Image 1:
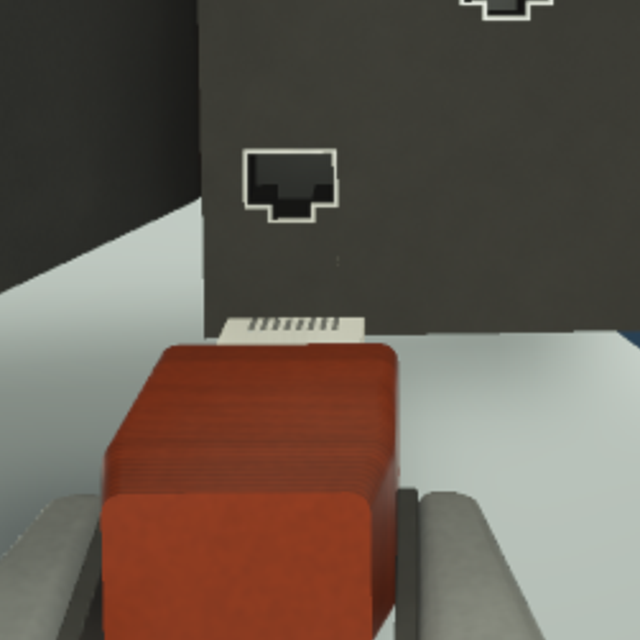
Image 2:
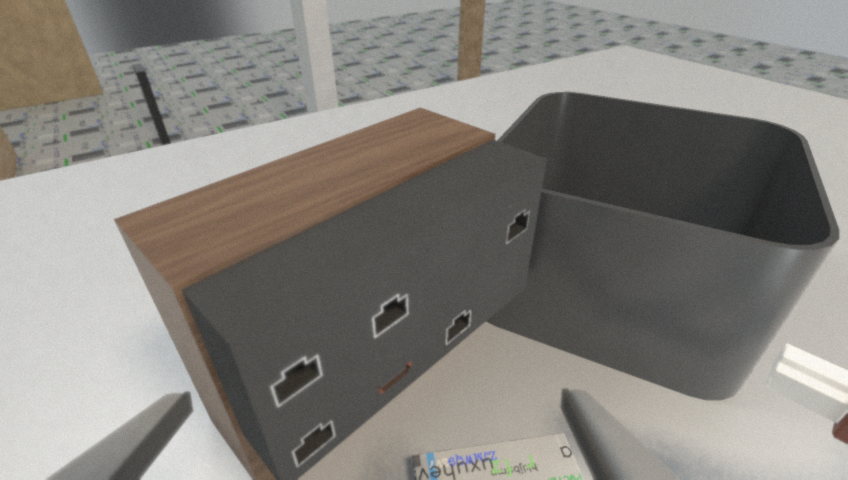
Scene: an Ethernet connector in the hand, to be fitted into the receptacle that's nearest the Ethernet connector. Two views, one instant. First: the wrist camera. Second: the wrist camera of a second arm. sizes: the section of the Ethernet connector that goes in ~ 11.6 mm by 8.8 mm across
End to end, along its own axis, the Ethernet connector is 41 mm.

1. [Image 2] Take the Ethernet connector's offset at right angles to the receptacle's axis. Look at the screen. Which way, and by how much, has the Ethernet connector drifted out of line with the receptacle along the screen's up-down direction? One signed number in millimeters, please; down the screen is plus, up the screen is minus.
+3.3 mm
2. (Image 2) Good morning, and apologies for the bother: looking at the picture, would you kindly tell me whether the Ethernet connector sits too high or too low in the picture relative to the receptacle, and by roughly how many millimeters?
Too low, by 3.3 mm
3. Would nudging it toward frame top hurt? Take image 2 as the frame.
No
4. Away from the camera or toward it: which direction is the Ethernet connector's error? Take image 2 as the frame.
Toward the camera.
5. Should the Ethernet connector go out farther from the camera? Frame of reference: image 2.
Yes
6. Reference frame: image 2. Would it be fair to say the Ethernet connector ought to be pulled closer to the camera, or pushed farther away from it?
pushed
